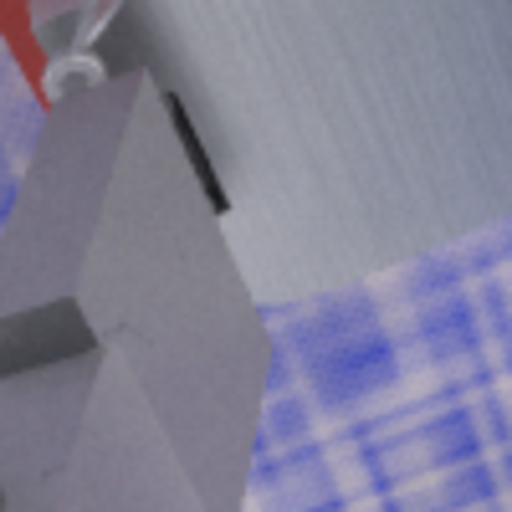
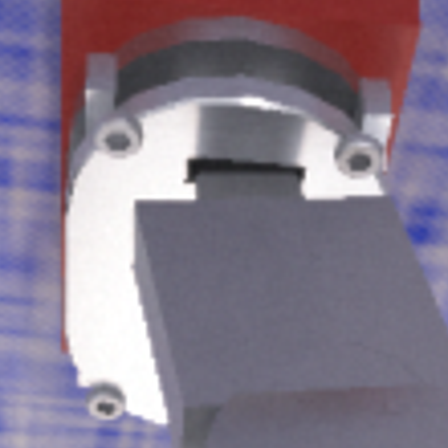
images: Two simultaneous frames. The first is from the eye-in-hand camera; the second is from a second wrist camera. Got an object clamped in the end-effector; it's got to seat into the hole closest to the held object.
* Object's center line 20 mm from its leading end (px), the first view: (147, 300)
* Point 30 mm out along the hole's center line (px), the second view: (249, 394)
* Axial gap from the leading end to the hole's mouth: 1.1 mm
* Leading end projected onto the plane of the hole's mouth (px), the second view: (244, 175)

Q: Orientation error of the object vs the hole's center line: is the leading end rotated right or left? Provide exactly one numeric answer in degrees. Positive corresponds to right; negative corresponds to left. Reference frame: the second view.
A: -10

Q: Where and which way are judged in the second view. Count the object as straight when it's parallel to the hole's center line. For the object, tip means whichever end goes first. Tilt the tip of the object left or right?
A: Right
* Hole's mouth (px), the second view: (245, 175)
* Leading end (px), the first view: (182, 170)
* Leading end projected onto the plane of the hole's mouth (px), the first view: (181, 162)

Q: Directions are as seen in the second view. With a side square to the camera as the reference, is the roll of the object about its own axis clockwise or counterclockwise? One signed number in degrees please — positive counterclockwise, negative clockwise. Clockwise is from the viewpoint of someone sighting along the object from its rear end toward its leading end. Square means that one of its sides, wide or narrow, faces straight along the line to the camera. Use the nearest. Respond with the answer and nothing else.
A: -21

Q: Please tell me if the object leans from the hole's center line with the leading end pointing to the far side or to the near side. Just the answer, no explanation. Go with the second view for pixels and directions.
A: Far side
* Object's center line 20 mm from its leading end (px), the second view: (281, 295)
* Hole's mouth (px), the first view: (182, 161)
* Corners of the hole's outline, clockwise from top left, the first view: (139, 114), (170, 100), (223, 206), (193, 219)
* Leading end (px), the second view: (244, 182)

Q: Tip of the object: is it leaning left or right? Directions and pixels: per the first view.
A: Right.

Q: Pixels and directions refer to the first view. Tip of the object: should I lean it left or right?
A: Left.
